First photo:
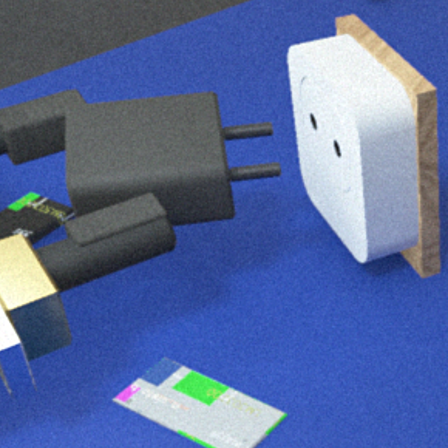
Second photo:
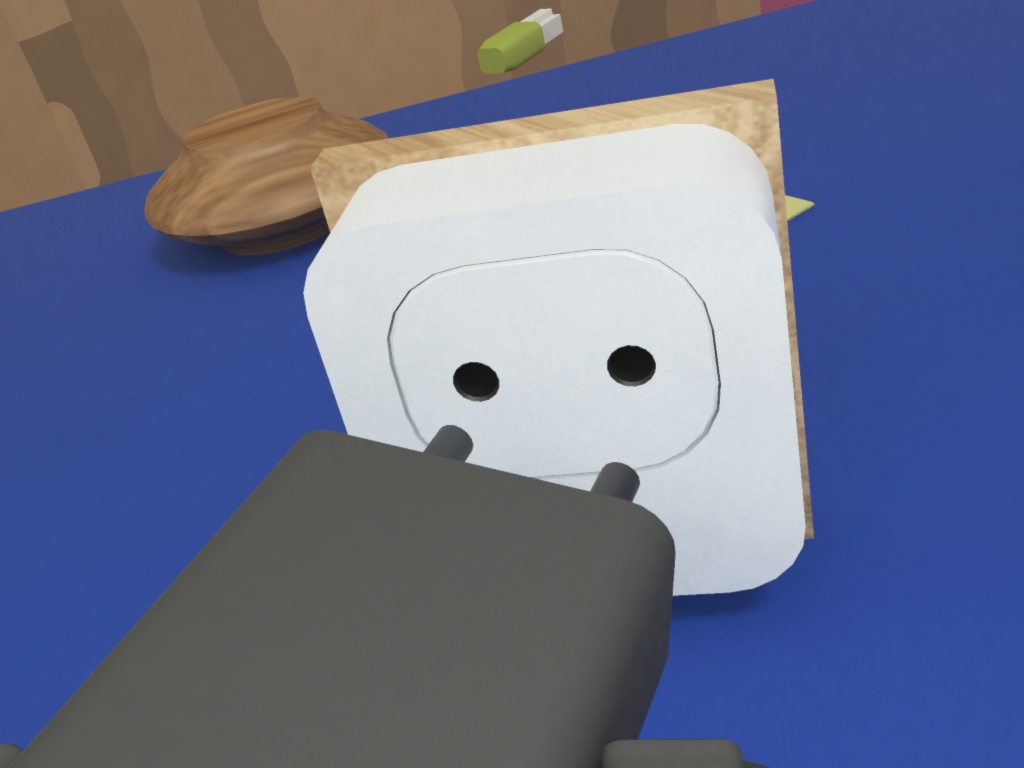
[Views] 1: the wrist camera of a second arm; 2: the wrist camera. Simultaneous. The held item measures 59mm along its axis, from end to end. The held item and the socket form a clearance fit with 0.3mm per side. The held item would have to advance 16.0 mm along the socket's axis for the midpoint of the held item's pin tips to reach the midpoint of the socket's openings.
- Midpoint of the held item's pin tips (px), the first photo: (276, 148)
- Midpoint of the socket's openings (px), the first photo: (325, 135)
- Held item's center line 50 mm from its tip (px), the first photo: (105, 167)
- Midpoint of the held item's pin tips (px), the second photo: (537, 456)
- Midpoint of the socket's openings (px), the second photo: (552, 374)
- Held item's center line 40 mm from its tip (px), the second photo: (362, 748)
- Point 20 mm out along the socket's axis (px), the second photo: (532, 476)
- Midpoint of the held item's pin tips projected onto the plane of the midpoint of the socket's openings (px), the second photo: (552, 376)
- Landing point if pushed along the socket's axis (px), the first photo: (325, 135)
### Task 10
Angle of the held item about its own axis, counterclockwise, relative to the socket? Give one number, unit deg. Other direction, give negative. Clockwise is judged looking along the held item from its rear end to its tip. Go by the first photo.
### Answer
-11
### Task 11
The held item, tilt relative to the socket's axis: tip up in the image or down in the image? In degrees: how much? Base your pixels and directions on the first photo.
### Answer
Down, 8 degrees
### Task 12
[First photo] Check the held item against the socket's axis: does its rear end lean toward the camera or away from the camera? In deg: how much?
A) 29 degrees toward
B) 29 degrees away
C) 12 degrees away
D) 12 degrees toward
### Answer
C
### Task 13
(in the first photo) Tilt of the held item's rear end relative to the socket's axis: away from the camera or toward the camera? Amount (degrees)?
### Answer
Away, 12 degrees
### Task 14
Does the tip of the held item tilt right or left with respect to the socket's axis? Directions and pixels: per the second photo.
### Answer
Right
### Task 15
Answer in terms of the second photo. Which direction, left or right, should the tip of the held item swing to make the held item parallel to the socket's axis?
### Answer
Left
